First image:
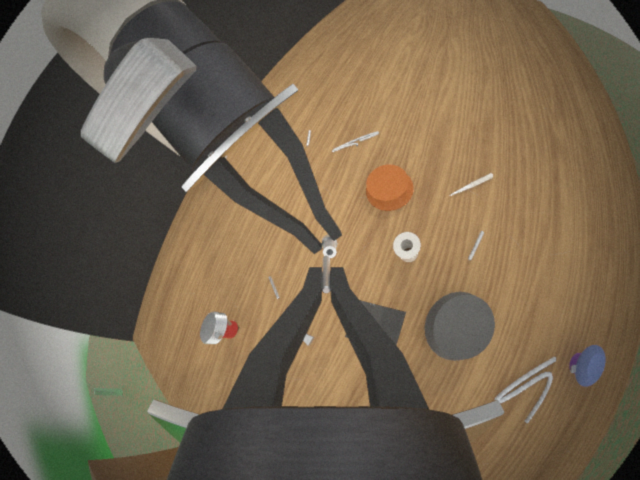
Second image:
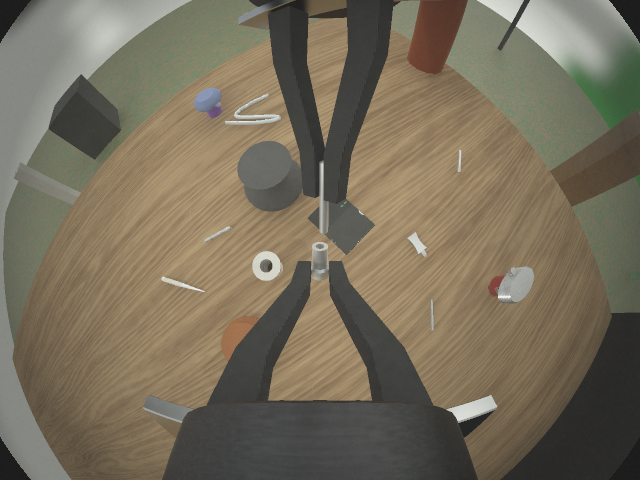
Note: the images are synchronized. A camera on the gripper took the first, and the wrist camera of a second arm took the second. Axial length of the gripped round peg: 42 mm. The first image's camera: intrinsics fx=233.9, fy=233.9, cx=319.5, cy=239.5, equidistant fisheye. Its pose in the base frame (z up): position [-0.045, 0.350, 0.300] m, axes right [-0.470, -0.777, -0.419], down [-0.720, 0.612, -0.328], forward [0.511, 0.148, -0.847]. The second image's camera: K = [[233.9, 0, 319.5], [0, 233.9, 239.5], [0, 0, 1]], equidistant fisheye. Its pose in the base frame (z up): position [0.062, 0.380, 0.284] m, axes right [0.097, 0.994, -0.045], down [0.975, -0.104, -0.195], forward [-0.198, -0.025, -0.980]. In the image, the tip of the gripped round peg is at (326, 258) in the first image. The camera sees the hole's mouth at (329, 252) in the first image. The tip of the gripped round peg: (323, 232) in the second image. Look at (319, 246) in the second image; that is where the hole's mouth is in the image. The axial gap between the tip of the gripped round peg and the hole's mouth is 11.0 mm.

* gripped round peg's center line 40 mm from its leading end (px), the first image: (326, 288)
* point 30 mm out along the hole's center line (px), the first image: (330, 270)
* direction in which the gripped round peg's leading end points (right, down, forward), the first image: [0.02, -0.36, 0.93]
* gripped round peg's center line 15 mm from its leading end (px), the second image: (323, 209)
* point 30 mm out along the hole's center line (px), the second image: (319, 201)
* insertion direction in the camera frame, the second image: [0.00, 0.85, 0.52]
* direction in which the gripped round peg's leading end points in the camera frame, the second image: [0.00, 0.85, 0.52]
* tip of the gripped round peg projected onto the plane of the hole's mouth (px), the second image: (323, 247)
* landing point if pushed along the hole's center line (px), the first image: (326, 252)
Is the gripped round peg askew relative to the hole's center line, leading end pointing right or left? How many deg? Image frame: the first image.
0°
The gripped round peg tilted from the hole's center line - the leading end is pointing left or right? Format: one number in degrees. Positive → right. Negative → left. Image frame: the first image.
0
